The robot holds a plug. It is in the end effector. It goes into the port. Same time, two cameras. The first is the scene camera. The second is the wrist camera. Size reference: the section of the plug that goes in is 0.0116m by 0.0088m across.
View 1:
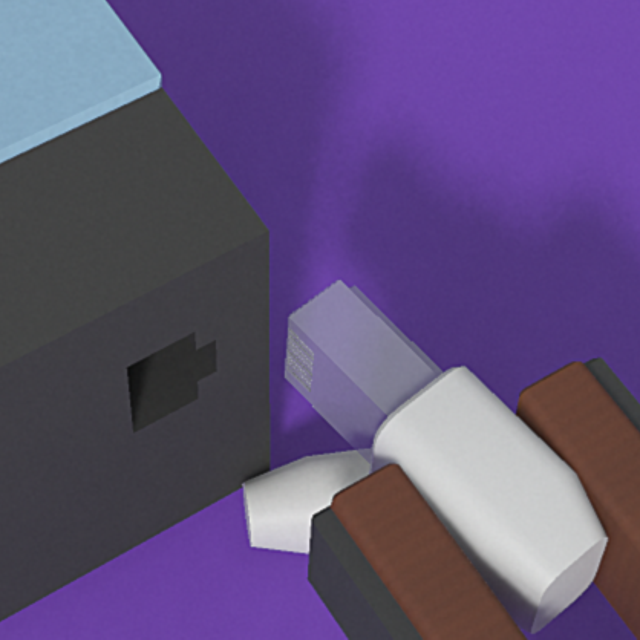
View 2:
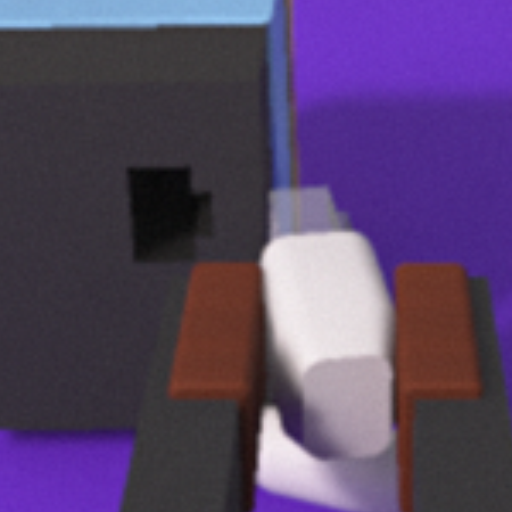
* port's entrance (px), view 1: [163, 383]
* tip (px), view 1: [310, 327]
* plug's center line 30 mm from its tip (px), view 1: [522, 539]
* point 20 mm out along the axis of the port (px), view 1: [272, 544]
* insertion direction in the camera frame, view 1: [-0.54, -0.67, 0.51]
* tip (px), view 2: [299, 232]
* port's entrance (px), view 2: [162, 215]
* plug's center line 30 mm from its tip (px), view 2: [337, 373]
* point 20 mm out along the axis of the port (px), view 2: [141, 298]
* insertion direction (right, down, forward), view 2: [0.00, -0.39, 0.92]
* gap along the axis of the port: 1.1 mm
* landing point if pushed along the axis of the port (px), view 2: [299, 228]
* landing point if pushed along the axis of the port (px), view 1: [304, 319]
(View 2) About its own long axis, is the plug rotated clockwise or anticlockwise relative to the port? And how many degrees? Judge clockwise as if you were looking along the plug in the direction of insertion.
clockwise, 1 degree
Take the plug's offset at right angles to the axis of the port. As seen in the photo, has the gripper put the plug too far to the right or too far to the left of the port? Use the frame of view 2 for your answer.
It has put it too far to the right.
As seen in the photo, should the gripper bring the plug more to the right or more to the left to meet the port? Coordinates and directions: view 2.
It should bring it more to the left.
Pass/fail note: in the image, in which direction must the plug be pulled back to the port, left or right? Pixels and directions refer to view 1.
Left
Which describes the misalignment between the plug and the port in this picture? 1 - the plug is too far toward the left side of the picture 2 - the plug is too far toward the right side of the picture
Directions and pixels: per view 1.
2
